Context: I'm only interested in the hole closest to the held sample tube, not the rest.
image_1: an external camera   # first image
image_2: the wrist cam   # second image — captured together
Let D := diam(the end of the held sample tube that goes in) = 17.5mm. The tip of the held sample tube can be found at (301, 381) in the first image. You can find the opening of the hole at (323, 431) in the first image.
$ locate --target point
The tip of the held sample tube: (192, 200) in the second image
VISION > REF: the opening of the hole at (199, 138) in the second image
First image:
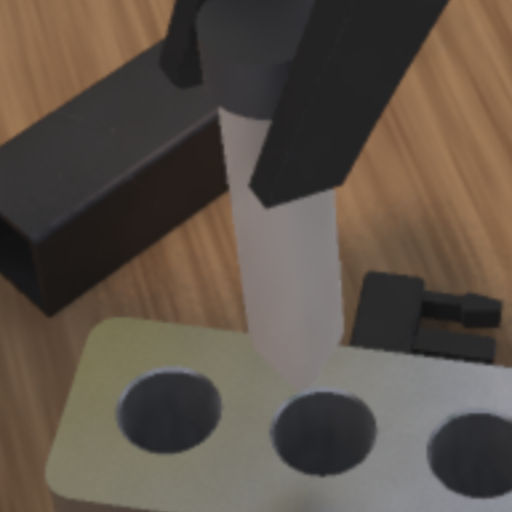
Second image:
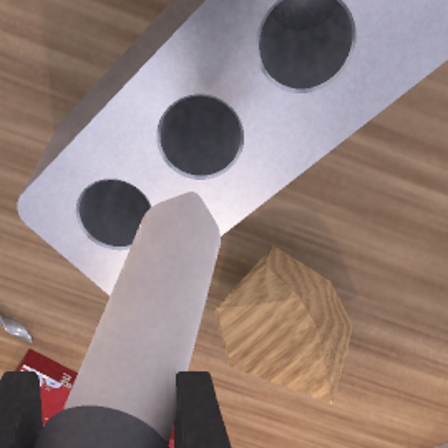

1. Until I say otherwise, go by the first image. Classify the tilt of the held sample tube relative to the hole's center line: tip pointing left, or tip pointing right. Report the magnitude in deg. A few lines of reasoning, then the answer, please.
Tip at (301, 381)
50 mm back along its center line: (282, 198)
If it were straight, that would be at (292, 210)
The difference has a component of 9.0 px left
At about 5.92 px/mm, that's 9.0 / 5.92 = 1.5 mm
Its back end leans asin(1.5 / 50) = 2° that way, so its tip points right
Answer: 2° right
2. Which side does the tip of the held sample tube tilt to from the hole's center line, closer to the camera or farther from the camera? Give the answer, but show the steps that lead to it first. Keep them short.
Tip at (301, 381)
50 mm back along its center line: (282, 198)
If it were straight, that would be at (292, 210)
The difference has a component of 12.9 px farther from the camera
At about 4.49 px/mm, that's 12.9 / 4.49 = 2.9 mm
Its back end leans asin(2.9 / 50) = 3° that way, so its tip points closer to the camera
Answer: Closer
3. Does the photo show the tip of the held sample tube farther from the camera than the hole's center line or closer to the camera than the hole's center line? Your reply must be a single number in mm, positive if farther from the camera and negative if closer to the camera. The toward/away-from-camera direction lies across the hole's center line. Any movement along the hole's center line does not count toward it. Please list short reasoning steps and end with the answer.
The first image: tip at (301, 381), hole at (323, 431)
The second image: tip at (192, 200), hole at (199, 138)
Let g be the gap along the axis, d the offset away from the first image's camera, and s the offset to the right in the first image
s ≈ -3.7 mm
In the first image it looks 9.5 mm out along the axis: 0.55 g + 0.83 d + 0.01 s = 9.5
In the second image it looks 13.1 mm out along the axis: 0.42 g - 0.34 d - 0.84 s = 13.1
Solving: g = 21.5 mm, d = -2.8 mm
Answer: -2.8
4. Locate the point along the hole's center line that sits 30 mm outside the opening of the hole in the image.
(319, 341)
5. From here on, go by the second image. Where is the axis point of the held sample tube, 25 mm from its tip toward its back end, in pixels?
(171, 261)
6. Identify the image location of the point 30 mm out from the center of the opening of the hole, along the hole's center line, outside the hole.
(186, 200)
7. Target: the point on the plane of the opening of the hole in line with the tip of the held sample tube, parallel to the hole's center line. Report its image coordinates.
(200, 156)
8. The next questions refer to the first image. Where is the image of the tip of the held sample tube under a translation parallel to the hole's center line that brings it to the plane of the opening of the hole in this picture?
(305, 443)
